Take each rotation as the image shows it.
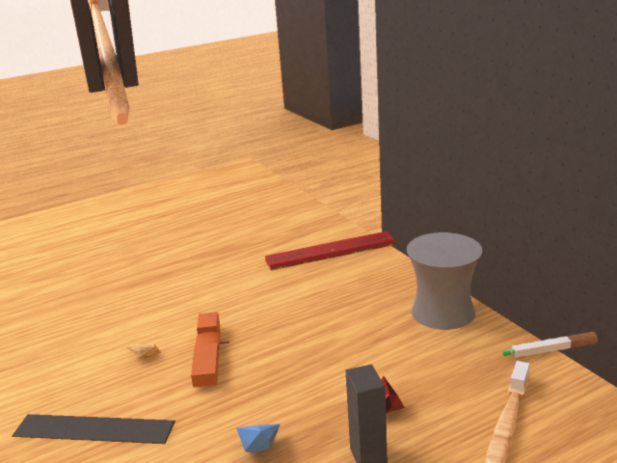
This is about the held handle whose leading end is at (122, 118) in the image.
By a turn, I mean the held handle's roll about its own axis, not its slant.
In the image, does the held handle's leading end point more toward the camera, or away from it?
toward
